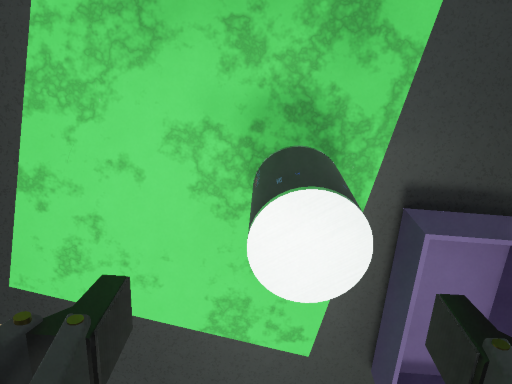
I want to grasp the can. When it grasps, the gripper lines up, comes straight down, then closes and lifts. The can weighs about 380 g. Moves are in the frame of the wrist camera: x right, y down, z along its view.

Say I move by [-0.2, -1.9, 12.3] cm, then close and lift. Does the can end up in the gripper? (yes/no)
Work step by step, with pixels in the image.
Open fingertips: [184, 223] and [348, 232]
Their height above the table: 8.2 cm
Way in: a finger hits the can at [361, 235].
Answer: no
